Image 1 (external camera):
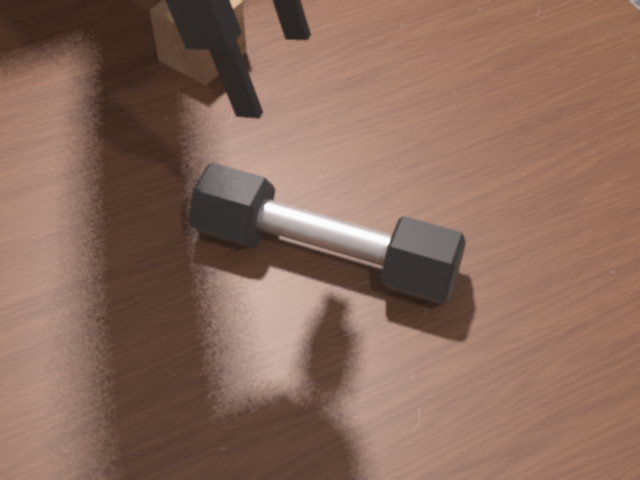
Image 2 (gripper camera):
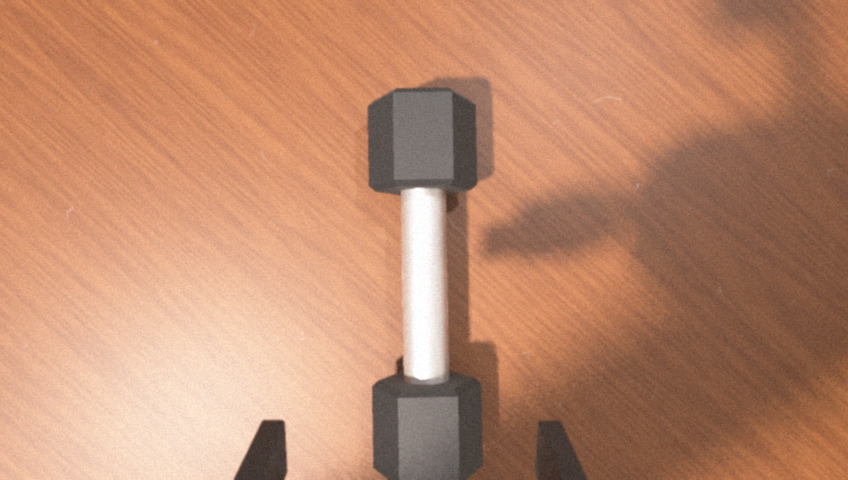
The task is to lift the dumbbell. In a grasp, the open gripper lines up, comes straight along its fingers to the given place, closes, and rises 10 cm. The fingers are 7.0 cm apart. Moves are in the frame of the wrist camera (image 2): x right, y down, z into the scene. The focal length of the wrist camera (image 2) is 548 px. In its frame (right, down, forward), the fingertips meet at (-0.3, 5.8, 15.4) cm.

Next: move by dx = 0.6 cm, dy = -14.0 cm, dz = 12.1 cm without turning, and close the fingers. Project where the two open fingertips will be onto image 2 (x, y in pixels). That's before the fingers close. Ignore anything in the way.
(359, 75) and (498, 77)

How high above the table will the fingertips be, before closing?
4.4 cm

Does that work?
No.
